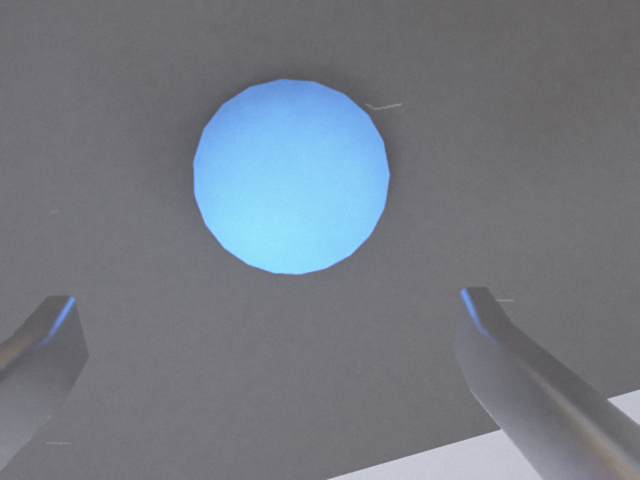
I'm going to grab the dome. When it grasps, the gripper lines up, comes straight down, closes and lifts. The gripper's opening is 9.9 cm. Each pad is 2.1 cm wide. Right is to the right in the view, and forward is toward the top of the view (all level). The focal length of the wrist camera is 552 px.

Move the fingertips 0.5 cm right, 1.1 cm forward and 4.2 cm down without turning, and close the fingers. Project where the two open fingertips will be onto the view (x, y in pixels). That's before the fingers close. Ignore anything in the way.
(137, 221) and (443, 216)

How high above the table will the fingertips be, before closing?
2.1 cm

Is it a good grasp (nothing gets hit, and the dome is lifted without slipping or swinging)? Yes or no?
No

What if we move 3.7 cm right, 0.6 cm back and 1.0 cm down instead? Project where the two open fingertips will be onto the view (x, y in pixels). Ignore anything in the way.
(230, 322) and (573, 315)

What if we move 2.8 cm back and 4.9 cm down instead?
(144, 308) and (415, 303)

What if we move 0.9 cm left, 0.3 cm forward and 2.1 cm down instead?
(74, 277) and (410, 270)

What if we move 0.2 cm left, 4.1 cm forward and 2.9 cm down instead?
(80, 143) and (440, 138)

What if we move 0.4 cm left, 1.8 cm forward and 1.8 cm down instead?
(77, 234) and (435, 228)

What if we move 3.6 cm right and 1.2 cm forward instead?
(216, 286) and (602, 278)
